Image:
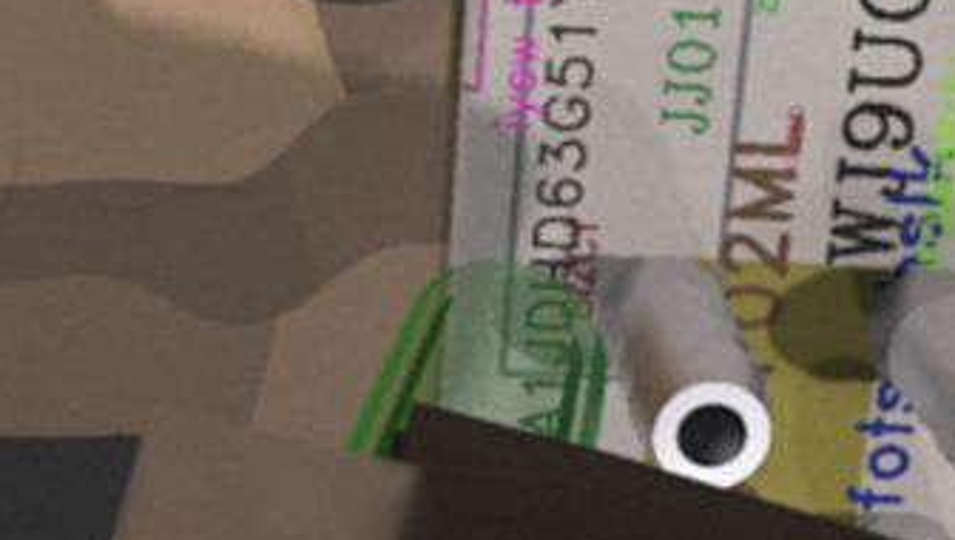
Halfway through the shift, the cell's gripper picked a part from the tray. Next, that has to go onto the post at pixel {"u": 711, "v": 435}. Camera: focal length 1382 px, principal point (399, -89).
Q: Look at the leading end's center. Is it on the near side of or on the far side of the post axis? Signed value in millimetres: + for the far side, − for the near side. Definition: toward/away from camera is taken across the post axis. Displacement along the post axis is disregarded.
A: -10.8
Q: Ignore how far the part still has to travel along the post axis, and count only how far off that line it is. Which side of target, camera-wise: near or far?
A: Near.
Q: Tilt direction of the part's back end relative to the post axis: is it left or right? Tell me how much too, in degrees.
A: 11.1 deg left
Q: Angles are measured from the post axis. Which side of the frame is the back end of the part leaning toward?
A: Left
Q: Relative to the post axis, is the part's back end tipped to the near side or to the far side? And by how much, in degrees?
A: 6.9 deg to the near side
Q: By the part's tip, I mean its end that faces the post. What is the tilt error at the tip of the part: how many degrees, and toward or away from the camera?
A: 6.9° away from the camera
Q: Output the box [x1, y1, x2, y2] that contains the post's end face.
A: [654, 383, 769, 487]
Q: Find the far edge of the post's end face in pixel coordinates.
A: (725, 485)
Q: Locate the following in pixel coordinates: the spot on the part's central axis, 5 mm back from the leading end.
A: (491, 393)
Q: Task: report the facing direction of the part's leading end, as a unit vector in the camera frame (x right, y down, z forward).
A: [0.21, -0.14, 0.97]
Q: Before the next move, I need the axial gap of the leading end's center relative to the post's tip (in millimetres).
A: 1.7
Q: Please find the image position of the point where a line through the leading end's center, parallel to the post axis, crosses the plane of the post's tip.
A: (500, 345)
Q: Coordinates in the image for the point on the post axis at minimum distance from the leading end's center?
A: (717, 449)
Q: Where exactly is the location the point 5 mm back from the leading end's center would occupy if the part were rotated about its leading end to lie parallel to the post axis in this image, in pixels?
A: (508, 398)
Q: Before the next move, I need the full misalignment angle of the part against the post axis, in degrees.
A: 13.1
